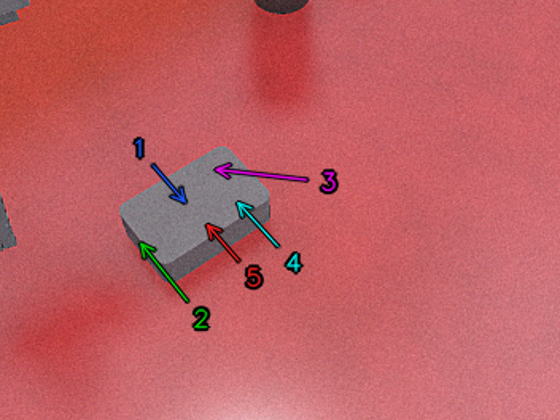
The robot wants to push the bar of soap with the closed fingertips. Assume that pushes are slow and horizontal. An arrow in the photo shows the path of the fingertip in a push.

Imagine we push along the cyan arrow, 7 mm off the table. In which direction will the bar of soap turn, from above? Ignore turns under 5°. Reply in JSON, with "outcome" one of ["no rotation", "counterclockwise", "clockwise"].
{"outcome": "counterclockwise"}
